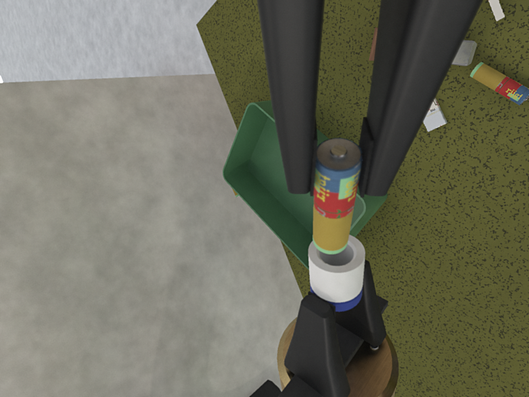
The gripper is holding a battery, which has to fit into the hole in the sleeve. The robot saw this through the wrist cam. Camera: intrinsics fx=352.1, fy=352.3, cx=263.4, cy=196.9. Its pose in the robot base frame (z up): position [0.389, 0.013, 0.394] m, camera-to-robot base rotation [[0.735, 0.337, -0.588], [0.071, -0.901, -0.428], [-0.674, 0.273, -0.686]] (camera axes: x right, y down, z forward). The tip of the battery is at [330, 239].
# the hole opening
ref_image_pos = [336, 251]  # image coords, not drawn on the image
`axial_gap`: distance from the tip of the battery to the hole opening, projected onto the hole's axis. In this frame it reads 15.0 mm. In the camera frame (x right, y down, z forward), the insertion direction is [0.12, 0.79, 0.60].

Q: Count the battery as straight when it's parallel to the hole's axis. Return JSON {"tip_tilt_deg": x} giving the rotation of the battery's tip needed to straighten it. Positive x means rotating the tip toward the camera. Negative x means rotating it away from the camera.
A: {"tip_tilt_deg": 15}

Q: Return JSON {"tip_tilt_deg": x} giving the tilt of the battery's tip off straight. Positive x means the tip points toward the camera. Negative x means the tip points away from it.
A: {"tip_tilt_deg": -15}

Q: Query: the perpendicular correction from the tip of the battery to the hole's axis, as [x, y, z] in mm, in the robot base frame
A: [-2.1, 2.2, -7.5]

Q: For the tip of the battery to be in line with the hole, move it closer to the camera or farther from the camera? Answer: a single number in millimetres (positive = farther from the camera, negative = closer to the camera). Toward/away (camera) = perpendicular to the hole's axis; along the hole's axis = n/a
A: +7.7

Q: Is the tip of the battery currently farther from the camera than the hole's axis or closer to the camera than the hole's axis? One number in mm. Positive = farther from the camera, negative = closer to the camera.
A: -7.7

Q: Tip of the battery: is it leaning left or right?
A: Left.

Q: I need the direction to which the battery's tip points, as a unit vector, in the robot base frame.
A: [-0.19, -0.88, -0.44]

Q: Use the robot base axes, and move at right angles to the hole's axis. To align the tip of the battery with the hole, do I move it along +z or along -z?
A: -z

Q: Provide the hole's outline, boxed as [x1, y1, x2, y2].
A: [318, 239, 353, 264]

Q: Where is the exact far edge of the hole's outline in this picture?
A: [336, 239]

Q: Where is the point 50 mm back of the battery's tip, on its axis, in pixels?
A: [338, 153]

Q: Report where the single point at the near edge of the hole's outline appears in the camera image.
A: [336, 264]

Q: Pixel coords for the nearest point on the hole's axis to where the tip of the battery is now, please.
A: [336, 226]

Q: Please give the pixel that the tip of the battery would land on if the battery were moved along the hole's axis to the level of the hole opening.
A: [330, 263]
